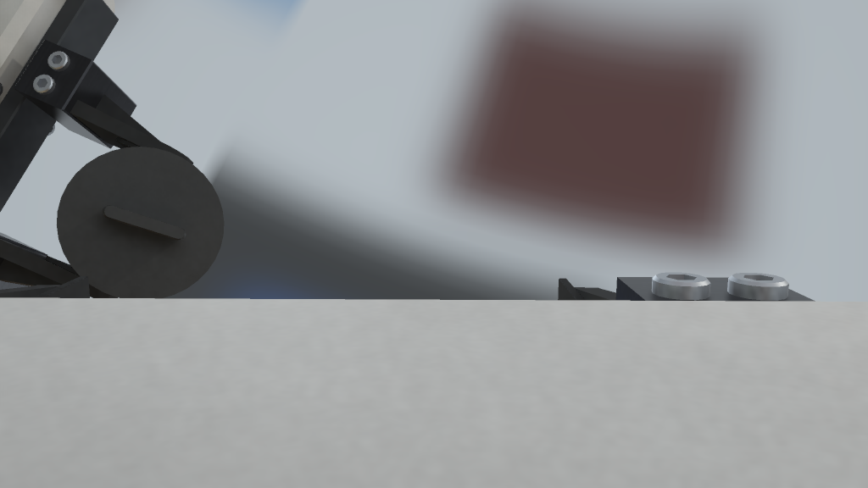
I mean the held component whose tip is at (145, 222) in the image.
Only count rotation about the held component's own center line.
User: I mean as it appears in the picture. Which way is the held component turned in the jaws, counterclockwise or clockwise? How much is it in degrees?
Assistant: Counterclockwise, 9°
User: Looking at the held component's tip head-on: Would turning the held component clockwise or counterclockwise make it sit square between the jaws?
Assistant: Clockwise
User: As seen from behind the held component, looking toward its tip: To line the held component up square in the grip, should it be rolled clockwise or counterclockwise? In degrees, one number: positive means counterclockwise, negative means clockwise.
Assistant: 9
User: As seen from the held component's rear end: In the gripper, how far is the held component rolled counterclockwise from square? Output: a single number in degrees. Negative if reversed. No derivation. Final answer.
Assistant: -9
